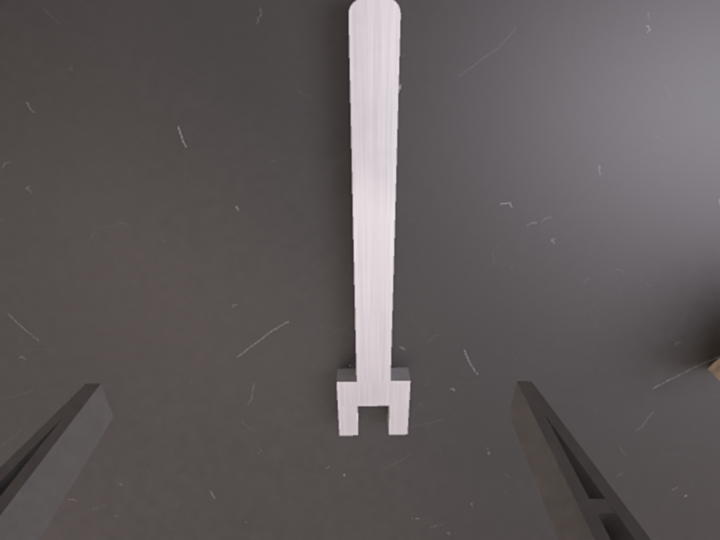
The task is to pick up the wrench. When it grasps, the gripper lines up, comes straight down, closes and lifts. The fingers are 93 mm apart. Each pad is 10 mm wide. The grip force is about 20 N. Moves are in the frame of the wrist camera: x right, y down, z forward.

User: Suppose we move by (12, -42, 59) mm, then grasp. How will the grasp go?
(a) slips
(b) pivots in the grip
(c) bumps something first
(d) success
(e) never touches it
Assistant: d

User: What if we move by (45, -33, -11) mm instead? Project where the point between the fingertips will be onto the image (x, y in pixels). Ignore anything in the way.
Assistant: (527, 254)

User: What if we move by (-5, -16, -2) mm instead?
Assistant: (290, 328)
